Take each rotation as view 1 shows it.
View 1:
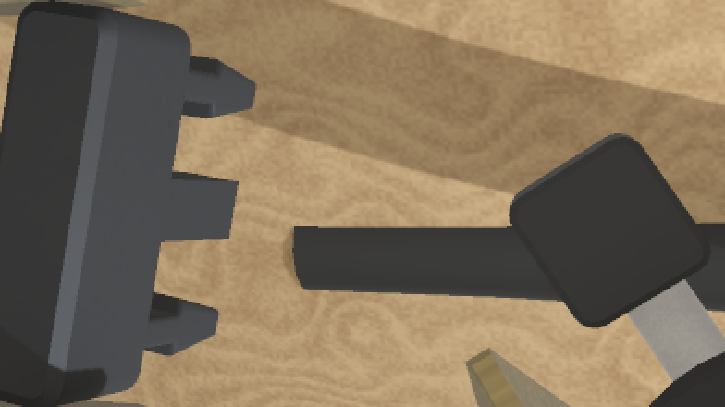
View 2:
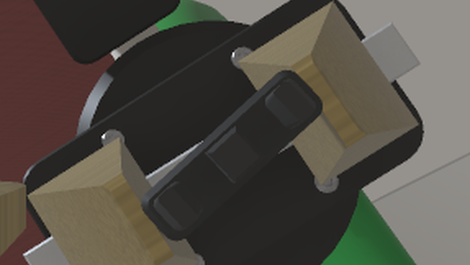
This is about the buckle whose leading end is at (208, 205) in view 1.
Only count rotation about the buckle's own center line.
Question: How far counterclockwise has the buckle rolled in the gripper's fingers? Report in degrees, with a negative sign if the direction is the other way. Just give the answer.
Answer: -10.0
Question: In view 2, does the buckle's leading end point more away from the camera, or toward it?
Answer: Toward
